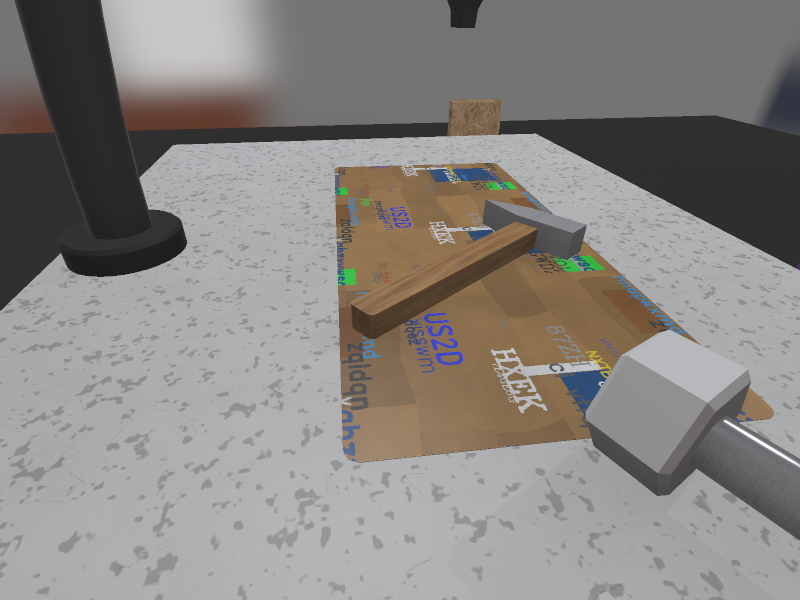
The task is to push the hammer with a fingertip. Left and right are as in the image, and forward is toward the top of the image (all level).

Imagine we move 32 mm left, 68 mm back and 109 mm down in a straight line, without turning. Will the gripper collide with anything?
No.
